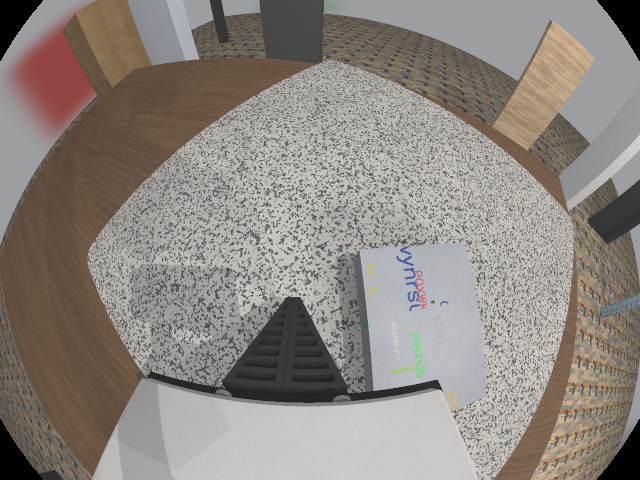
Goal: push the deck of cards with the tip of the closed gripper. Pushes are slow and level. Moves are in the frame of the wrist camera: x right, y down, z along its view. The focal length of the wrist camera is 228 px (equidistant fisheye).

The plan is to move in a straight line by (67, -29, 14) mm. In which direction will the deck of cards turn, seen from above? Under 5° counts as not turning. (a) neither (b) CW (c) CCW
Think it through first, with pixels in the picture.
The push goes from (294, 310) to (416, 248).
In the picture, it goes mostly right.
The center of mass is at (424, 332).
The push's line passes above the center of mass.
Pushing right, above the center of mass, turns it clockwise.
Answer: b
